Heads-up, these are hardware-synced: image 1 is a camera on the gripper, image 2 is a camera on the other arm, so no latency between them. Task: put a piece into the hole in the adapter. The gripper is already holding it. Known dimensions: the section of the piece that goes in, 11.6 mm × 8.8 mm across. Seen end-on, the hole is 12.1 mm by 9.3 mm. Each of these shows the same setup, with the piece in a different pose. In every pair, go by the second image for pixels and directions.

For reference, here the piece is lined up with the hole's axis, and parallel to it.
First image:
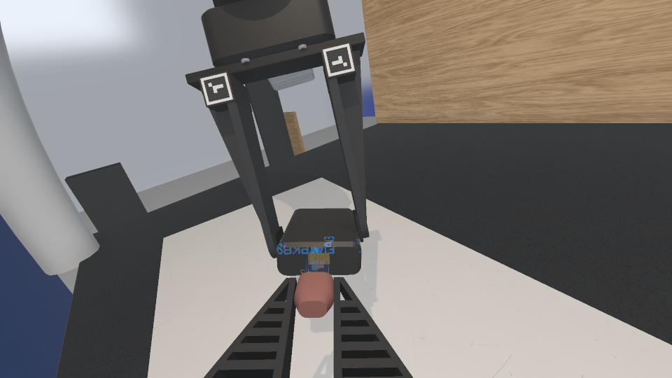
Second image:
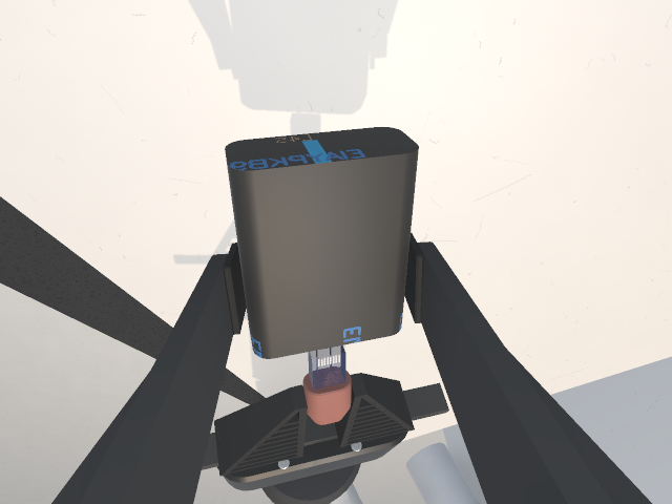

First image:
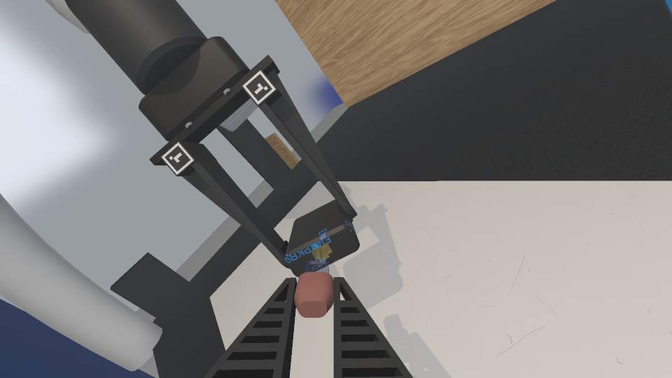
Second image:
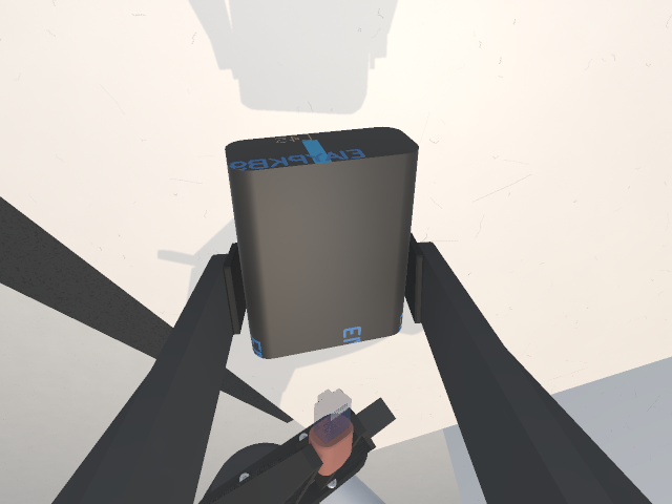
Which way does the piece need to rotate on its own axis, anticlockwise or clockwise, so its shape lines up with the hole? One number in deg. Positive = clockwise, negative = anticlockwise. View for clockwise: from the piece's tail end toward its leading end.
-26.3
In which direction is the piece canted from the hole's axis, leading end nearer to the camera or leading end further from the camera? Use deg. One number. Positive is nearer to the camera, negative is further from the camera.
-2.3
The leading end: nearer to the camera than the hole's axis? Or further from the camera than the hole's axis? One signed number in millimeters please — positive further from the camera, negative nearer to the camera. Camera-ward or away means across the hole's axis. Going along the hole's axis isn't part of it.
-5.8
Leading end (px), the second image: (333, 401)
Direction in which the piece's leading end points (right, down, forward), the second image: [0.04, -0.86, -0.51]

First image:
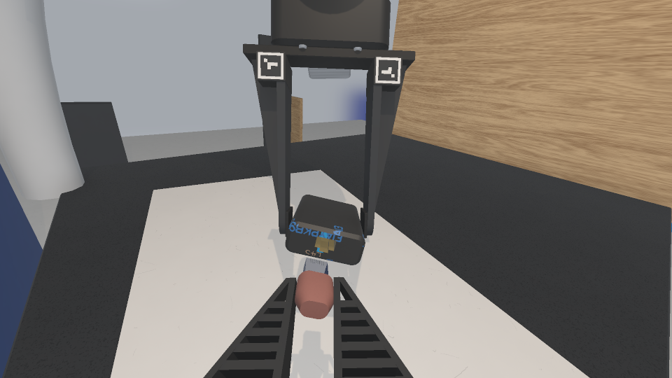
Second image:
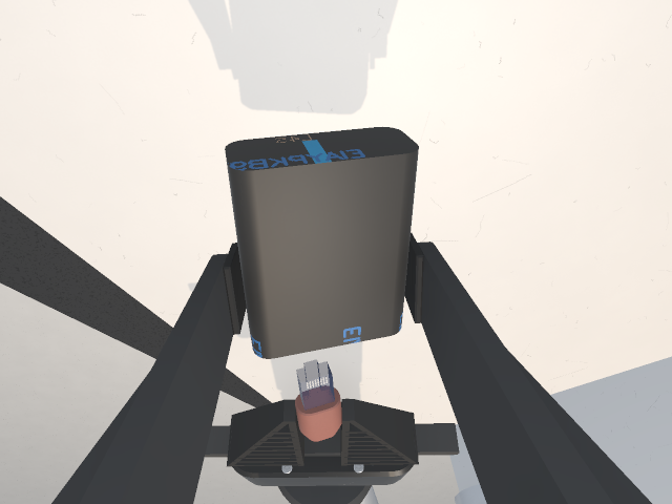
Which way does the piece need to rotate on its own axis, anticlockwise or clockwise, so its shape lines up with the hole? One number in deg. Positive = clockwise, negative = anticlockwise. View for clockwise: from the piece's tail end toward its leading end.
-2.2
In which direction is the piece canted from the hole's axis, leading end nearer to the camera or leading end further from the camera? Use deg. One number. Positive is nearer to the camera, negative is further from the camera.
0.6
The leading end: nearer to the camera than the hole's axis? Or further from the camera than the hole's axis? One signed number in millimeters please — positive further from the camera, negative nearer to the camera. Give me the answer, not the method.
2.3
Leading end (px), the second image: (314, 371)
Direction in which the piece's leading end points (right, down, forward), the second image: [-0.07, -0.83, -0.55]
